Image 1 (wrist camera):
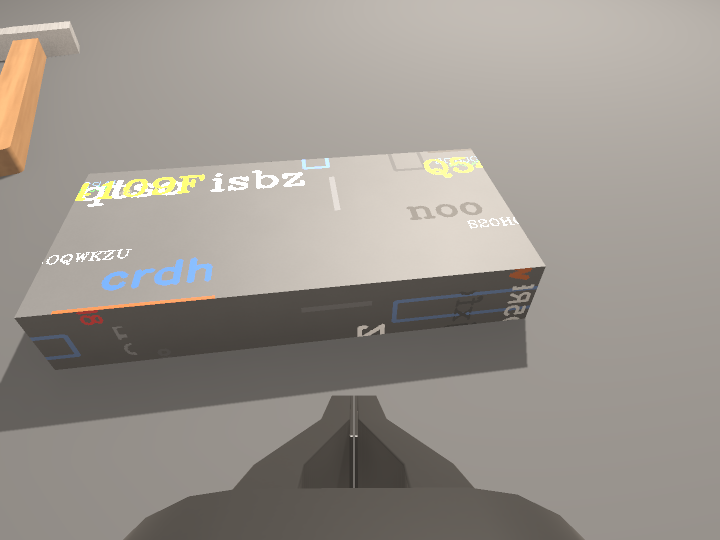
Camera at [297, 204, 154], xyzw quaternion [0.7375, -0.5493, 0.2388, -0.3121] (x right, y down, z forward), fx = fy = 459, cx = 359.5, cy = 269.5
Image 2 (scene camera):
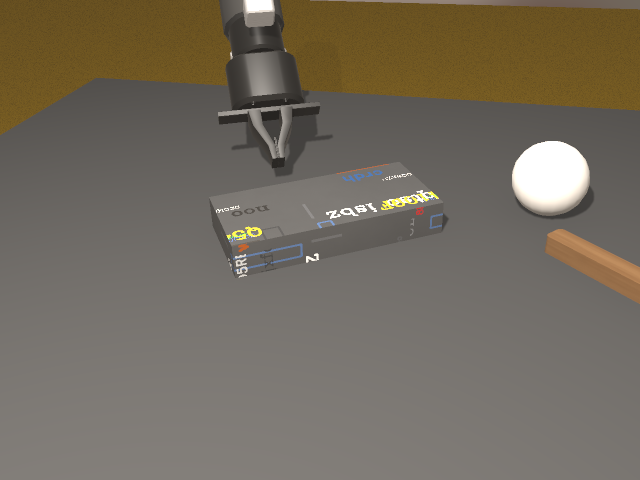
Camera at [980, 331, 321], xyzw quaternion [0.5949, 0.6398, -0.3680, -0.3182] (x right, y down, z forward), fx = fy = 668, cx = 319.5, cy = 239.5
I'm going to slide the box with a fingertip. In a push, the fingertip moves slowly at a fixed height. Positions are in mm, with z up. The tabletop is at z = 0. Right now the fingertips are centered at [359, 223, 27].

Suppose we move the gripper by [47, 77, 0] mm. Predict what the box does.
It slides, and turns clockwise by about 15° (seen from above).
